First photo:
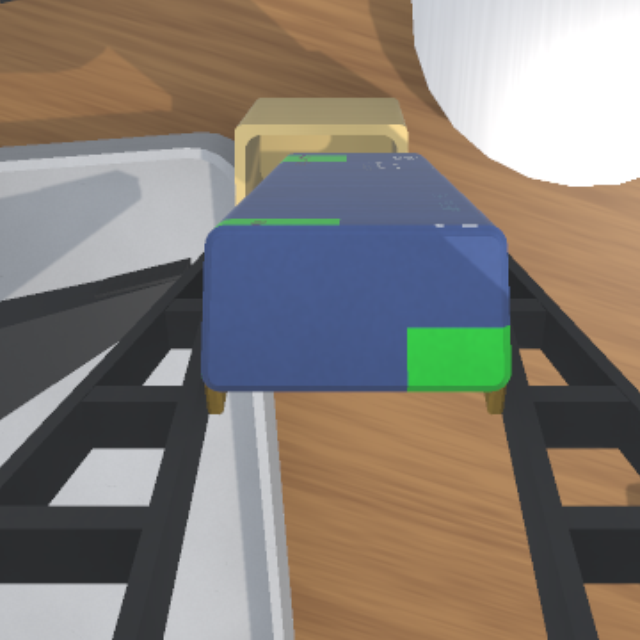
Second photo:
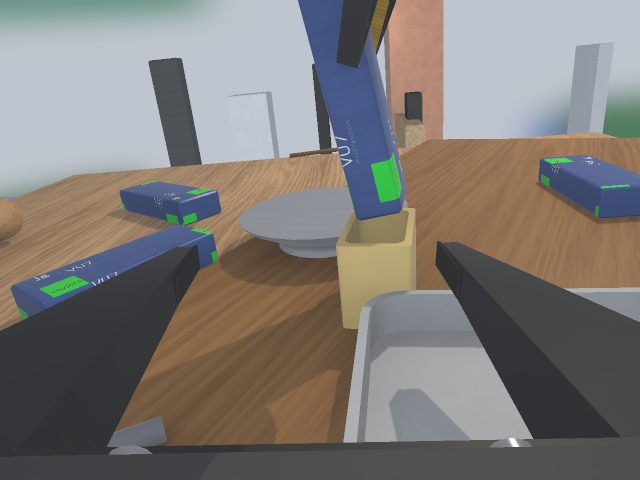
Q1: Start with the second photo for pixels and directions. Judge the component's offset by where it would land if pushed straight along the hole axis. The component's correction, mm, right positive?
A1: -1.9 mm
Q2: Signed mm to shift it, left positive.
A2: 1.9 mm
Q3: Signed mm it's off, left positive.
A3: -1.9 mm
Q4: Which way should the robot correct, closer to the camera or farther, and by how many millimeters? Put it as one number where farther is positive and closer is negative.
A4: -7.1 mm
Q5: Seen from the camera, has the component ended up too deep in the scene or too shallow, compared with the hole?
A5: Too deep
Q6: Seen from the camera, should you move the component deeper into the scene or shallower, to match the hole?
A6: Shallower
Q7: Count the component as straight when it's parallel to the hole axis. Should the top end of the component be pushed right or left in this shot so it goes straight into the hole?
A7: Right.
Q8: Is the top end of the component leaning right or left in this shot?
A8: Left.
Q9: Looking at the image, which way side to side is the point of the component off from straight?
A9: Right
